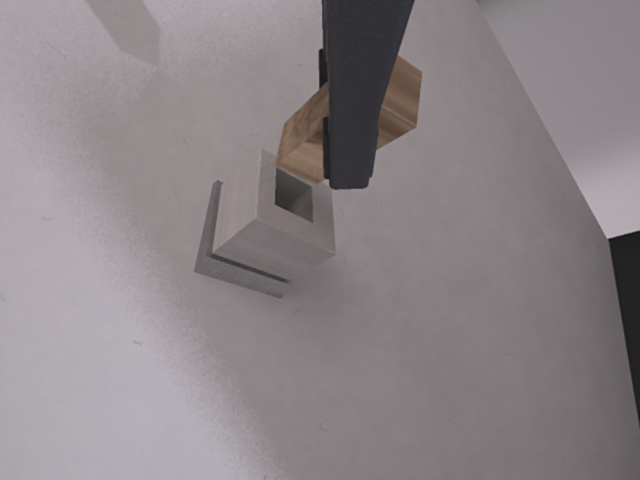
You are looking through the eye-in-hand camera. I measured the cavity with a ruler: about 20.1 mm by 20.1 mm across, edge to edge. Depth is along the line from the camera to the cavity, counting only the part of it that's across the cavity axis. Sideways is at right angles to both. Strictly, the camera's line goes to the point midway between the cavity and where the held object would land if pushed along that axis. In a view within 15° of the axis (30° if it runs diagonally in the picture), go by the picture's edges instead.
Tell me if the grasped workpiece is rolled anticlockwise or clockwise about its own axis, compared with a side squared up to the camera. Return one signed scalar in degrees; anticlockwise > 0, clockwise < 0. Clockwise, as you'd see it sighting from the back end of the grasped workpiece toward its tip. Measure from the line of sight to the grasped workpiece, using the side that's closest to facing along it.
+35
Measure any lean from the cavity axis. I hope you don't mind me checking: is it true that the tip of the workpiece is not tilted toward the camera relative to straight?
Yes
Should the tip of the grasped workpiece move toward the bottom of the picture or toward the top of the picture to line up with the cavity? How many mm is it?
11.1 mm down
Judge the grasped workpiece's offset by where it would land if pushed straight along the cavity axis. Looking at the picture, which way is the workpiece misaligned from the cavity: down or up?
Up
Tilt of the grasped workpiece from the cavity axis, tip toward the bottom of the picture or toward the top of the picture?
up
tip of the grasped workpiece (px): (300, 154)
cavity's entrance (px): (294, 195)
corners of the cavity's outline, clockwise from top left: (276, 166), (312, 186), (313, 223), (274, 204)
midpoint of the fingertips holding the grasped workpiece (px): (343, 132)
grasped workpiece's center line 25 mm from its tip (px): (335, 128)
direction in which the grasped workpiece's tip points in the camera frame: [-0.52, 0.17, 0.84]
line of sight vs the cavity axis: 53°
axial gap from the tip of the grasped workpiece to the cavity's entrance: 14.8 mm
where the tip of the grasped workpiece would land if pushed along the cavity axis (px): (277, 174)
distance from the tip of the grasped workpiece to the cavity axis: 11.1 mm
